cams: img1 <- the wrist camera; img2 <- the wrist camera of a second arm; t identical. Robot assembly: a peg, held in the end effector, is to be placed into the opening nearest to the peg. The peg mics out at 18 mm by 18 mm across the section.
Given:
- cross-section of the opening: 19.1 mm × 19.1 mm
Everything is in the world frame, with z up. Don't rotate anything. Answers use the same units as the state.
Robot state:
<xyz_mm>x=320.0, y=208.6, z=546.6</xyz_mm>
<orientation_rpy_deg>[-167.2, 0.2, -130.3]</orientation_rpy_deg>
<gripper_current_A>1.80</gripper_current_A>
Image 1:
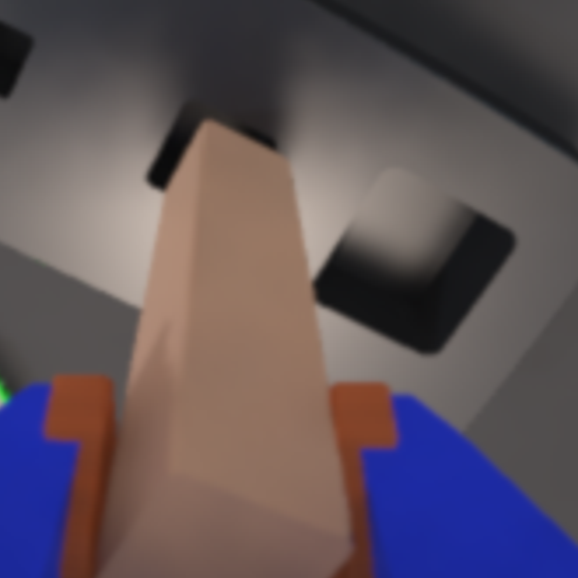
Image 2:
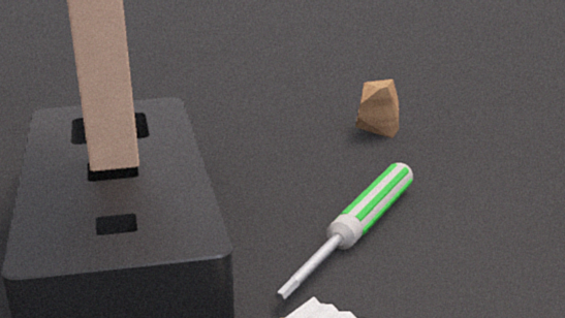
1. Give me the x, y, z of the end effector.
x=320.0, y=208.6, z=546.6

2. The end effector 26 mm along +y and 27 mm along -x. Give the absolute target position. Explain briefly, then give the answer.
Now at x=320.0, y=208.6, z=546.6
Move by x=-27.0, y=26.0, z=0.0
x: 320.0 - 27.0 = 293.0
y: 208.6 + 26.0 = 234.6
z: 546.6 + 0.0 = 546.6
So: x=293.0, y=234.6, z=546.6
